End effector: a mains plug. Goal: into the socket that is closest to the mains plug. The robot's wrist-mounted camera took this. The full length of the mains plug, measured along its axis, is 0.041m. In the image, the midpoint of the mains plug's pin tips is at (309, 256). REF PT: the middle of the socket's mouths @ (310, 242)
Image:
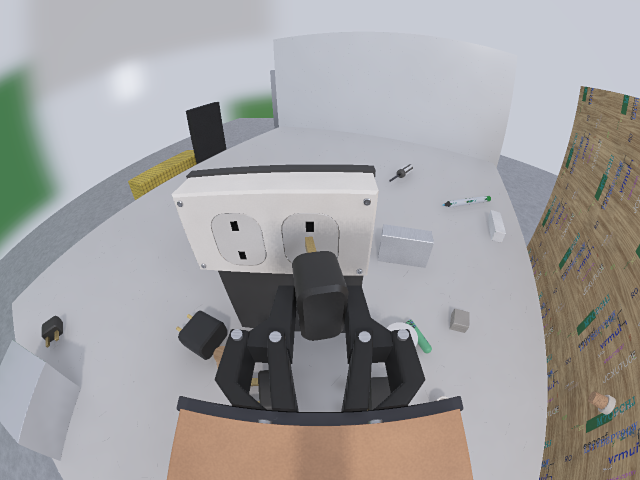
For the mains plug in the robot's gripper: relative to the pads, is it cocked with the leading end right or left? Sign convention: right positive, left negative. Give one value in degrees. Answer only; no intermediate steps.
-10
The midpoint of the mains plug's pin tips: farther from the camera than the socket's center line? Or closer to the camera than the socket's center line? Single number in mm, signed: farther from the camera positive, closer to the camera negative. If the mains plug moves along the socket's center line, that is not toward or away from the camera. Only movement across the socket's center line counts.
+3.5
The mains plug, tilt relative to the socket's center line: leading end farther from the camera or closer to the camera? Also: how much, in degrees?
2 degrees farther
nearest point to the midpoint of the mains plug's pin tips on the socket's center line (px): (309, 252)
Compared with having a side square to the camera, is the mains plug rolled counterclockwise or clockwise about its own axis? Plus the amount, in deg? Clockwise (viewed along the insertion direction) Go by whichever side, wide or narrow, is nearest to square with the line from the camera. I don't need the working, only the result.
8 degrees clockwise
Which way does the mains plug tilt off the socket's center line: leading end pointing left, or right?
left
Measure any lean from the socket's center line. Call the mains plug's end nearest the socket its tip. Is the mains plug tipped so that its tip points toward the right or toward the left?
Its tip points toward the left.
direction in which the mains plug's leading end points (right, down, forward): [-0.18, -0.61, 0.77]
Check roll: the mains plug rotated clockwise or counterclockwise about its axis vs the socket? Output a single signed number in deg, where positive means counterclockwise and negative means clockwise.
-1
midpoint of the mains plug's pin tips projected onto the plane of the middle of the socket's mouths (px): (310, 247)
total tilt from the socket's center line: 13 degrees
